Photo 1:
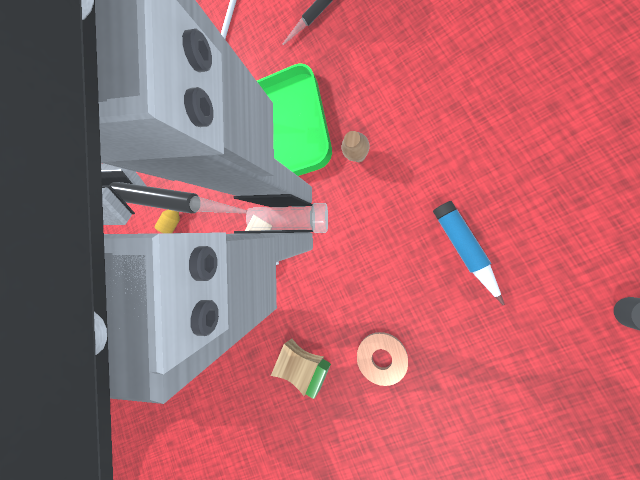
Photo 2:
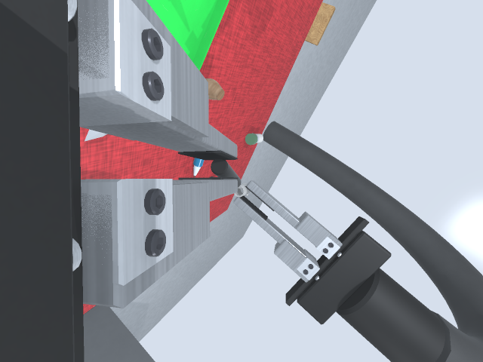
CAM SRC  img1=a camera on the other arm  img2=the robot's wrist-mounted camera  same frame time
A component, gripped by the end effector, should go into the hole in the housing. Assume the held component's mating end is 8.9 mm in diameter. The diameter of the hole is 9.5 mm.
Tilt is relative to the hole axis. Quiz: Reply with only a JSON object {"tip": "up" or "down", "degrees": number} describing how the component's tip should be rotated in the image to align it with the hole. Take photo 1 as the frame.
{"tip": "up", "degrees": 9.4}

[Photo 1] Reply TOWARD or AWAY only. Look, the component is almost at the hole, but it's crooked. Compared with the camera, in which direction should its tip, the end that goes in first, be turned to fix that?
AWAY

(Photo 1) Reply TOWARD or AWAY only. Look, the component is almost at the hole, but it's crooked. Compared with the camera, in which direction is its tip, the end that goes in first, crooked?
TOWARD

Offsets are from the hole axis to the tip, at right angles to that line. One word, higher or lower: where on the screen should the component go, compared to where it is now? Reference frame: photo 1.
lower
